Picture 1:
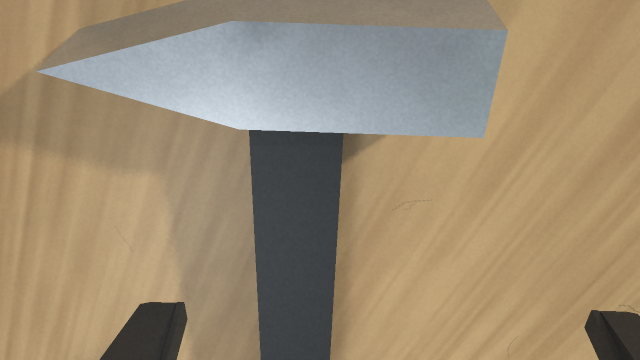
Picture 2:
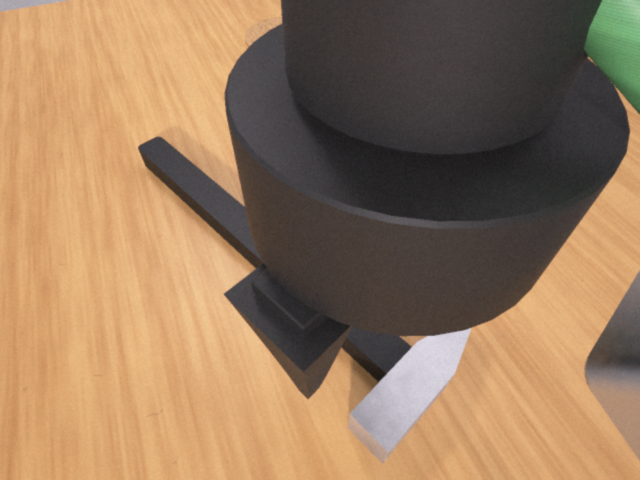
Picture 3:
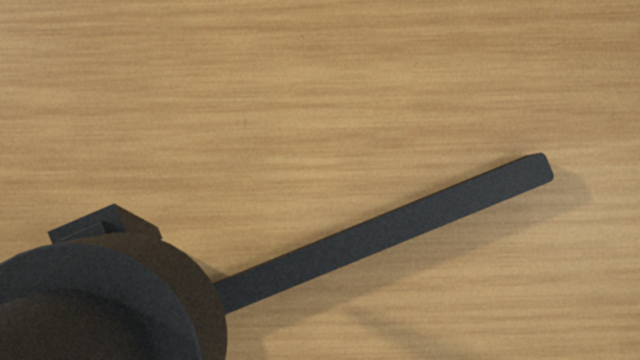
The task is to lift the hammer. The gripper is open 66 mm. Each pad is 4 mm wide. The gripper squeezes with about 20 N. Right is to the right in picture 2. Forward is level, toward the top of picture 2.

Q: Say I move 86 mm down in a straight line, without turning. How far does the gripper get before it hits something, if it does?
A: About 63 mm
